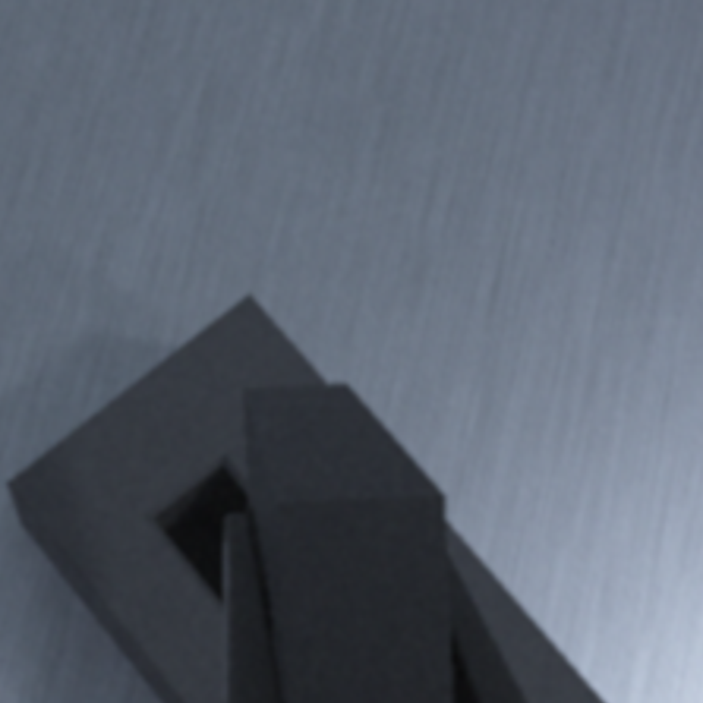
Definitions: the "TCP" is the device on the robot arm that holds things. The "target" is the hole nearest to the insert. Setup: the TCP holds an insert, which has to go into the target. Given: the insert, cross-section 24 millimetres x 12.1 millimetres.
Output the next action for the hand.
Tilt the insert's rear end 3 degrees right and 21 degrees up in the image, pivoting on its lower end. Roll it 36 degrees counterclockwise, as seen from its rear end. Shift the insert 3.2 mm left and 1.4 mm down in the image. Then push it straight in.

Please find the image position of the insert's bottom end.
(299, 486)

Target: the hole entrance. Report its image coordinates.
(242, 556)

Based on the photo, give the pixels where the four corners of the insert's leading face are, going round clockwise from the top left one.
(242, 388), (347, 382), (355, 584), (252, 588)

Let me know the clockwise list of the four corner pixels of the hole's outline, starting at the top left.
(152, 517), (222, 462), (334, 595), (263, 653)

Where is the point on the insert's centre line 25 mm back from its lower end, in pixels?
(315, 528)

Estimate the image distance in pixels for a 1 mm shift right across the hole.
6.9

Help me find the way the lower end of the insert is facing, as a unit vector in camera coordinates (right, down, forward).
[0.09, -0.11, 0.99]

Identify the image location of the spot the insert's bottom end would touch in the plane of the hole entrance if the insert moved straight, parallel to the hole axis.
(264, 546)
